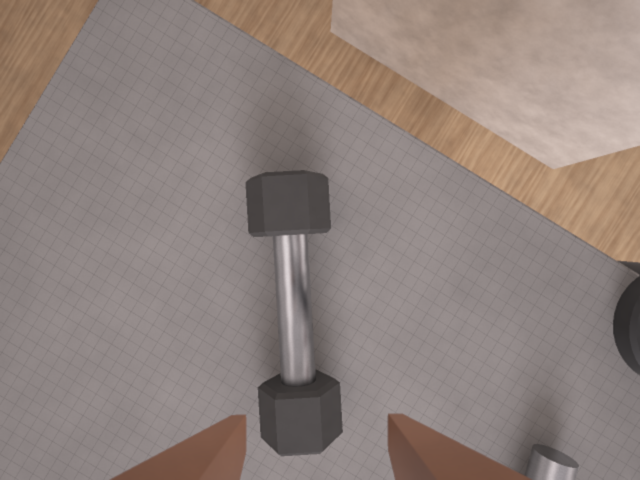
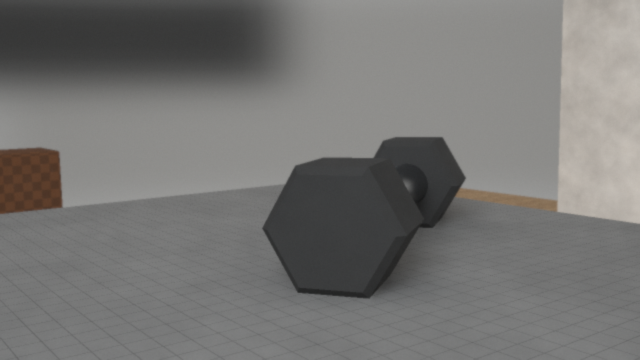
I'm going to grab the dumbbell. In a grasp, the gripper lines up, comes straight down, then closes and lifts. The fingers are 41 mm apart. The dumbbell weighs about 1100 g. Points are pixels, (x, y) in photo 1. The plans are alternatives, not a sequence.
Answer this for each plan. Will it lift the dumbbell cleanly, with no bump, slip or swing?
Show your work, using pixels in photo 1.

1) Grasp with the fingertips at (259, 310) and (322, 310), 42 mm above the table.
Way in: clear.
Between the pads: nothing. They close 6 mm short of it.
Answer: No.

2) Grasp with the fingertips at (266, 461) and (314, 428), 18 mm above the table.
Way in: a finger hits the dumbbell at (314, 442).
Answer: No.
